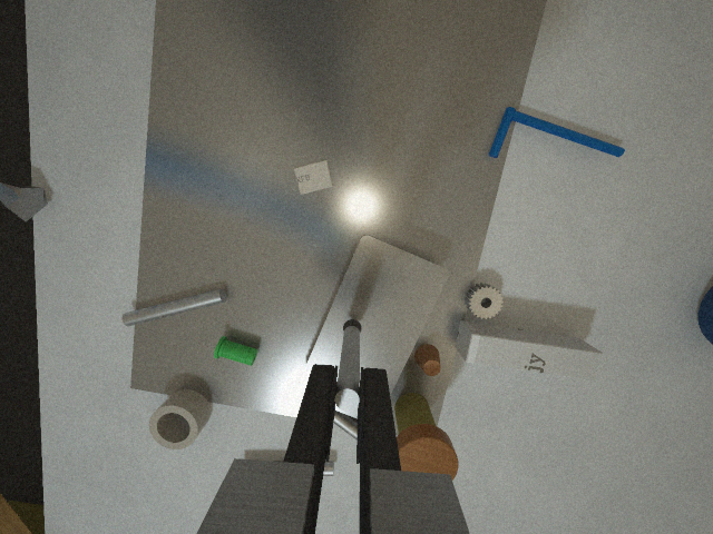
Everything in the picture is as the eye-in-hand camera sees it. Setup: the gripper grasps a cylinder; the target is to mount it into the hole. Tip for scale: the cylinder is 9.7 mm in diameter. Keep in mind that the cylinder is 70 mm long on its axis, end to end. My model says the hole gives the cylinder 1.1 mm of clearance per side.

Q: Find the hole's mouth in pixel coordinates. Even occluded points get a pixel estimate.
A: (352, 328)
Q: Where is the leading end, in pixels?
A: (351, 333)
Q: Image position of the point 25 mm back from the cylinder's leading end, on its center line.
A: (350, 351)
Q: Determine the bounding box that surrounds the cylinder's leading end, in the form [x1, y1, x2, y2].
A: [343, 325, 360, 341]
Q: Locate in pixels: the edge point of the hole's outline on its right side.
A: (361, 328)
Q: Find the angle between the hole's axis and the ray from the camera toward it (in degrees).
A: 21
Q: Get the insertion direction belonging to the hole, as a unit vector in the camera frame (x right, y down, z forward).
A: [0.01, -0.18, 0.98]
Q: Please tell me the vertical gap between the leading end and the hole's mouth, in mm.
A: 11.7
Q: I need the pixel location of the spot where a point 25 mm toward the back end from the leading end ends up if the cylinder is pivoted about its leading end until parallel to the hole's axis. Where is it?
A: (350, 351)
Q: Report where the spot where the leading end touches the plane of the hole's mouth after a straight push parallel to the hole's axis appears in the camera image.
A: (352, 326)
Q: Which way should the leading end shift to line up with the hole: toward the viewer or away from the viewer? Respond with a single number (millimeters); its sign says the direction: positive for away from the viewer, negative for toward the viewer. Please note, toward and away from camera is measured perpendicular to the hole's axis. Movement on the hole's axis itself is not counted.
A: 1.0
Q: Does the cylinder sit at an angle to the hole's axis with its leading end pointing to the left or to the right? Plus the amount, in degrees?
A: 0°
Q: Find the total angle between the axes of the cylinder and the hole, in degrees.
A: 0
